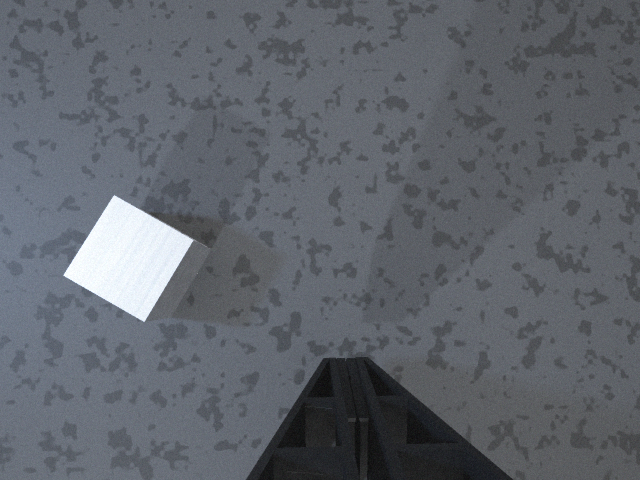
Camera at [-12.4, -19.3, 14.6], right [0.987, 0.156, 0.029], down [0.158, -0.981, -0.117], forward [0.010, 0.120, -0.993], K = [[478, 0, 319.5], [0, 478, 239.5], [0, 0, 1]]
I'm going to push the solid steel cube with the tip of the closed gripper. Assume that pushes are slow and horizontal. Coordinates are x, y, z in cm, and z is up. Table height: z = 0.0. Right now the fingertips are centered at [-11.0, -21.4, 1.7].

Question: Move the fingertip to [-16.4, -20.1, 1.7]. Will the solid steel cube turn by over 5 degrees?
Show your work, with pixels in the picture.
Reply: The push goes from [345, 383] to [151, 301].
In the picture, it goes mostly left.
The center of mass is at [144, 261]. Projected to the push's height, it's at [137, 259].
The push's line passes below the center of mass.
Pushing left, below the center of mass, turns it clockwise.
Answer: Yes

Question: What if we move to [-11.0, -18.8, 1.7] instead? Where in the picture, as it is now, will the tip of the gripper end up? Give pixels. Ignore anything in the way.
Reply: [359, 285]
